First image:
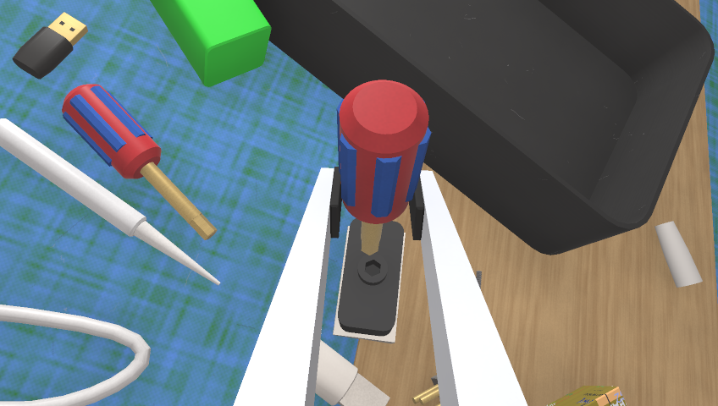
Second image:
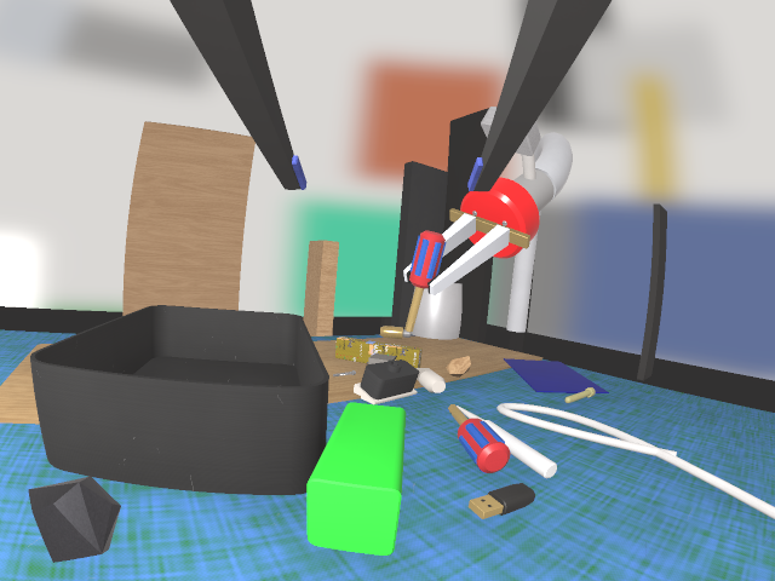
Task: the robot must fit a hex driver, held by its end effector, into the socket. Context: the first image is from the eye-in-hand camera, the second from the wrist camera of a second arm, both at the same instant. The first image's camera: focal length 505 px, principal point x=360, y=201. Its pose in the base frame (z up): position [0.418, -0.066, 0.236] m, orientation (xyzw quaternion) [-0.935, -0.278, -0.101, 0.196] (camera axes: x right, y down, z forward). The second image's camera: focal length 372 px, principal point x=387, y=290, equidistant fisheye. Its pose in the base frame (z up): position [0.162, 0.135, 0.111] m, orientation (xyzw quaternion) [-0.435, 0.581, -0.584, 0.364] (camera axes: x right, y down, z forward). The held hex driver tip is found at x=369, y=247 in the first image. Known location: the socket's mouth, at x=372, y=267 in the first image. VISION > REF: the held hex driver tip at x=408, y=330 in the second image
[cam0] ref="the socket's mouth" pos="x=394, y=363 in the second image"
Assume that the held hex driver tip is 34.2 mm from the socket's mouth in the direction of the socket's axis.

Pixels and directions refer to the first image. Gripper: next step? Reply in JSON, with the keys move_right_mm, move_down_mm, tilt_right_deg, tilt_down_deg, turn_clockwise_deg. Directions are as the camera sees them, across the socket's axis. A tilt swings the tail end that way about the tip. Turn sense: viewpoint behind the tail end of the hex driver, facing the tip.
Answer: {"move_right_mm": 2.2, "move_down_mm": -0.3, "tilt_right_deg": -1, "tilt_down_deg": 5, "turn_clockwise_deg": 6}
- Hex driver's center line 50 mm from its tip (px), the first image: x=376, y=183
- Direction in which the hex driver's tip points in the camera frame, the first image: [-0.02, 0.44, 0.90]
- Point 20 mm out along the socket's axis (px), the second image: x=401, y=344
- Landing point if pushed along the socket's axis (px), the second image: x=396, y=364
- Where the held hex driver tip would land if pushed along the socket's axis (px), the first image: x=367, y=268

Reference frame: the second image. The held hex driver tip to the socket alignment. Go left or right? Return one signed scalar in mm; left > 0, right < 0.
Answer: 2

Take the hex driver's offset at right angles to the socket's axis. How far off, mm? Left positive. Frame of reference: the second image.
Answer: -2 mm

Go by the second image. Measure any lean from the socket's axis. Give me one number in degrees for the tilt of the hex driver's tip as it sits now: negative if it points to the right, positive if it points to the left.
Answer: -3.5°

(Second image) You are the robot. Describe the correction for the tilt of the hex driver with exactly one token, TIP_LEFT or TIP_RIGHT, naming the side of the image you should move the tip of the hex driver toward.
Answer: TIP_LEFT
